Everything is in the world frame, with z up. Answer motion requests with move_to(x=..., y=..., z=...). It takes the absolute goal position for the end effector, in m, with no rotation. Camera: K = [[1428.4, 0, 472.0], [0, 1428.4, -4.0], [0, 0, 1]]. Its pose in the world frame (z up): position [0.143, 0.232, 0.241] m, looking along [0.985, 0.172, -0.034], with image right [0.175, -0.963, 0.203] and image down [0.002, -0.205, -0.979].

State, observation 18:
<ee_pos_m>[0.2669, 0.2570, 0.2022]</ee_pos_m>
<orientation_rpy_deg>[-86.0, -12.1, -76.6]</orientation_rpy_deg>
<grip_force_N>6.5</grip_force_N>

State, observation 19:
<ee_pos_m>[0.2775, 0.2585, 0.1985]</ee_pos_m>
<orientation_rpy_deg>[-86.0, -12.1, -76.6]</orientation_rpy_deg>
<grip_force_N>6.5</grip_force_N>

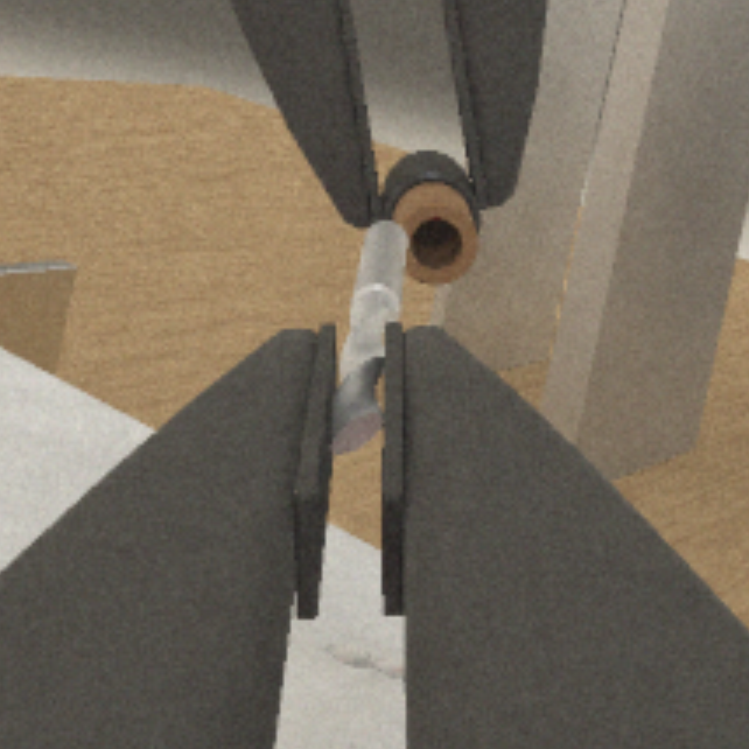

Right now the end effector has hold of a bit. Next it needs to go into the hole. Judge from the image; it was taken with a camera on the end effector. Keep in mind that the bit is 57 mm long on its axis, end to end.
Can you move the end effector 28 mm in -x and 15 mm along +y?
move_to(x=0.2495, y=0.2735, z=0.1985)

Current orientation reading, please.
[-86.0, -12.1, -76.6]

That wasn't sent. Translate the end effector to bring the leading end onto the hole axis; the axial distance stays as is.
move_to(x=0.2792, y=0.2517, z=0.1977)

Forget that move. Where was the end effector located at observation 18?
[0.2669, 0.2570, 0.2022]
